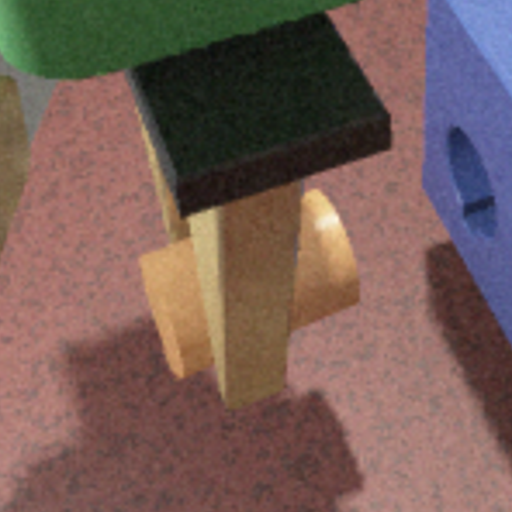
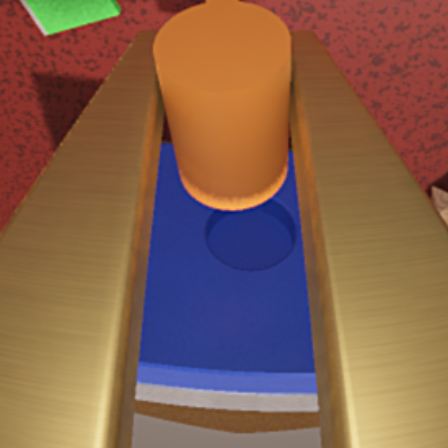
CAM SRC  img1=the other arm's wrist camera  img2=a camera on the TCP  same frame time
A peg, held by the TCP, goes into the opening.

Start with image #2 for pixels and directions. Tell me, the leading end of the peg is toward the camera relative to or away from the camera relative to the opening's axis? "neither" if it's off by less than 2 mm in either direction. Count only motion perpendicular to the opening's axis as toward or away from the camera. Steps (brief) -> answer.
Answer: Image #2: leading end at x=233, y=164, opening at x=251, y=229
Image #1: leading end at x=334, y=246, opening at x=469, y=182
Let g be the gap along the axis, d the offset away from image #2's camera, and s the offset to the right in image #2
s ≈ -4.3 mm
In image #2 it looks 12.4 mm out along the axis: 0.48 g + 0.88 d + 0.03 s = 12.4
In image #1 it looks 25.6 mm out along the axis: 0.95 g + 0.24 d + 0.18 s = 25.6
Solving: g = 28.0 mm, d = -1.1 mm
Answer: neither

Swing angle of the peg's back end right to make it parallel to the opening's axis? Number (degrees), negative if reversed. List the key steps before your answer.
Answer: Leading end at x=233, y=164
30 mm back along its center line: x=222, y=47
If it were straight, that would be at x=235, y=45
The difference has a component of 12.6 px left
At about 6.68 px/mm, that's 12.6 / 6.68 = 1.9 mm
Its back end leans asin(1.9 / 30) = 4° that way, so its leading end points right
Answer: 4

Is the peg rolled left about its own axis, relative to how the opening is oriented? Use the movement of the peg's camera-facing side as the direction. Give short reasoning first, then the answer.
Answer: Across its leading end, its midline runs from x=179, y=165 to x=287, y=161
Matched to the opening, that would run from x=180, y=162 to x=287, y=164
So it's rolled about 4° right
Answer: No
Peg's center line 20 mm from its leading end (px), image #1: x=224, y=291
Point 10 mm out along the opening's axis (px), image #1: x=419, y=199
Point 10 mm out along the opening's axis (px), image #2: x=252, y=207
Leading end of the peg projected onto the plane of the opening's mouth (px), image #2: x=232, y=232
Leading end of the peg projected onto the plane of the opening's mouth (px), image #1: x=480, y=195

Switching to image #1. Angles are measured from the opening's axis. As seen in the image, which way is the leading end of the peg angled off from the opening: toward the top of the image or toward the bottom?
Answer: top
